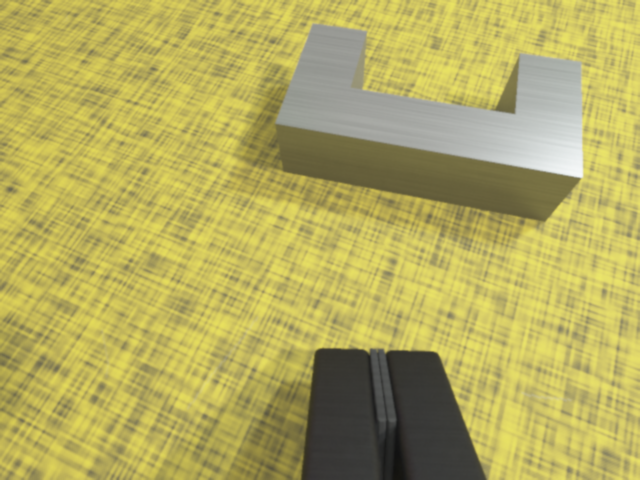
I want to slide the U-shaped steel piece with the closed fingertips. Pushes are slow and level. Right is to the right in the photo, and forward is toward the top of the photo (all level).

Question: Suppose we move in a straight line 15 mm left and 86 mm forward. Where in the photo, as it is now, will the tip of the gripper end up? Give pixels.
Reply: (316, 120)

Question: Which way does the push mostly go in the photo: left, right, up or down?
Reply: up

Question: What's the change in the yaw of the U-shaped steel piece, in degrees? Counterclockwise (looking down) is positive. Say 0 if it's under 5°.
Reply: -27
